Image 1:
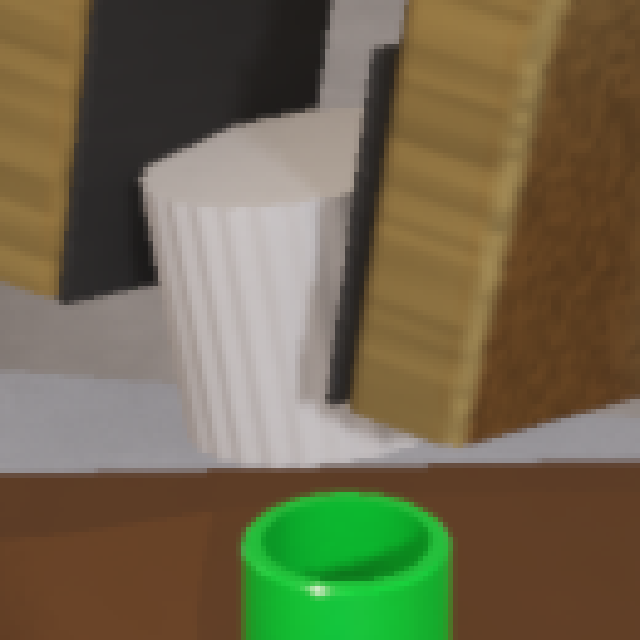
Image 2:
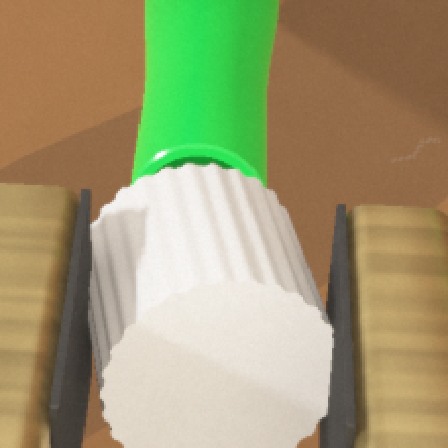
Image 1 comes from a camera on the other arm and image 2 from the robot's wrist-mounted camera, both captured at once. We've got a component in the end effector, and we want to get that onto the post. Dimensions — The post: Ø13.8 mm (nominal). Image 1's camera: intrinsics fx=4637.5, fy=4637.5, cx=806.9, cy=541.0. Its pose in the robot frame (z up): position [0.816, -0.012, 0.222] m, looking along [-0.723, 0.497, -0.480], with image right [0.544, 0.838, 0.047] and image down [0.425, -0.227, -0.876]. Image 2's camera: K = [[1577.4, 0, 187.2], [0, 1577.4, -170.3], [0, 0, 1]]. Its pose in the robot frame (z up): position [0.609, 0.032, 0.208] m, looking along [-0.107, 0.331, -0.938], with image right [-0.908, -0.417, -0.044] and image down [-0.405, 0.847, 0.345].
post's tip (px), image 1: (346, 540)
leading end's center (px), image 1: (343, 408)
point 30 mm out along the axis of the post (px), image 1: (346, 126)
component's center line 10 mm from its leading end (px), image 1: (319, 264)
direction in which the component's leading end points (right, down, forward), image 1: [0.12, 0.92, 0.37]
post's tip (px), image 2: (198, 204)
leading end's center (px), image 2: (188, 258)
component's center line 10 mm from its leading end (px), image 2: (206, 326)
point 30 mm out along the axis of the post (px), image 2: (184, 410)
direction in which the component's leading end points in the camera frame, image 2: [-0.16, -0.35, 0.92]
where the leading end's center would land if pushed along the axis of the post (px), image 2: (192, 195)
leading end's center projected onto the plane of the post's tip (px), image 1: (343, 548)
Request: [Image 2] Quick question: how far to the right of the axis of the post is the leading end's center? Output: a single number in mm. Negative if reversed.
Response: -0.6
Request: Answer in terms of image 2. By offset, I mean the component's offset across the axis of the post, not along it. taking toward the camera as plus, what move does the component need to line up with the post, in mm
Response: -1.0 mm
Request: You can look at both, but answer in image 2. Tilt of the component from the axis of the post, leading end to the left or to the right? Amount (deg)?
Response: 12° left
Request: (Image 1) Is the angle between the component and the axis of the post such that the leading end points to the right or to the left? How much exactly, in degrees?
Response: 9° right
